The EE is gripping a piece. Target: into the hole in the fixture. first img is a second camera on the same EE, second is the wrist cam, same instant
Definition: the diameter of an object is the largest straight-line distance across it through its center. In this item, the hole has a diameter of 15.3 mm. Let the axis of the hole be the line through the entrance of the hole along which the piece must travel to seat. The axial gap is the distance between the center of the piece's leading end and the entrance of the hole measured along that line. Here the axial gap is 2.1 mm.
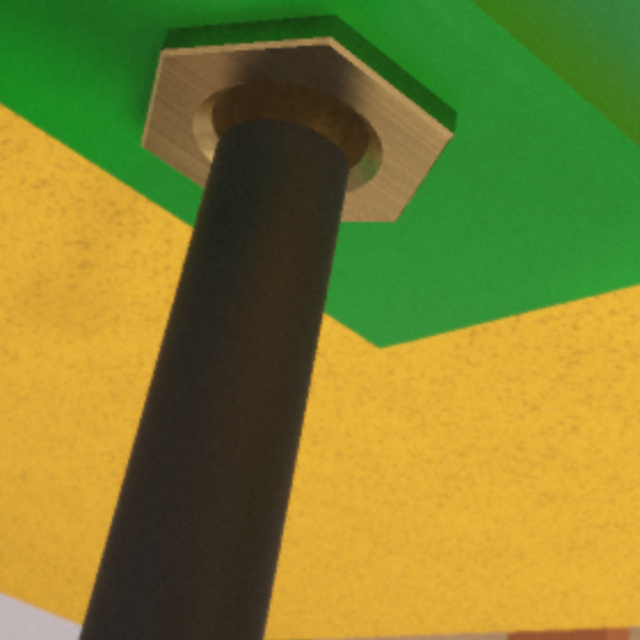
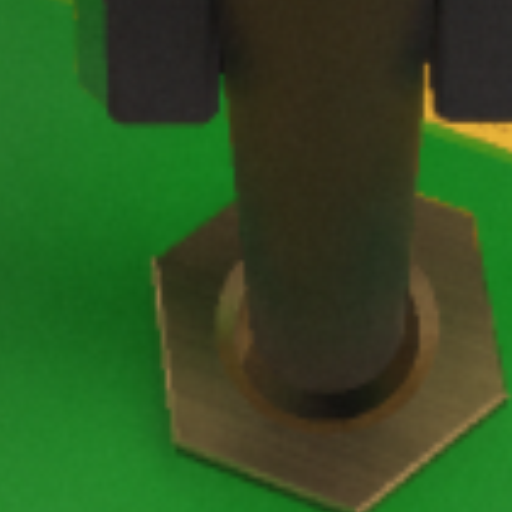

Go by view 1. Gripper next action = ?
It's lined up and straight, so slide it straight in.
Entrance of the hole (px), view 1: (285, 143)
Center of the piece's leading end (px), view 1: (281, 161)
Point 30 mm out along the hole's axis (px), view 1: (216, 444)
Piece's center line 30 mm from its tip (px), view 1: (210, 471)
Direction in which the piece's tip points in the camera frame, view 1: [0.25, -0.78, 0.57]
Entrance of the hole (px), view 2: (327, 324)
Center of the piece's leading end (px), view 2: (327, 315)
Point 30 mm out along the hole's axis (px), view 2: (326, 183)
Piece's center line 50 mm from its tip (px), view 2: (324, 42)
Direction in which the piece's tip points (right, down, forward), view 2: [0.01, 0.45, 0.89]
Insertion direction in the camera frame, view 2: [0.01, 0.45, 0.89]
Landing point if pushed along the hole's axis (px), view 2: (327, 324)
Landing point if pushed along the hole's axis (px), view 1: (285, 143)
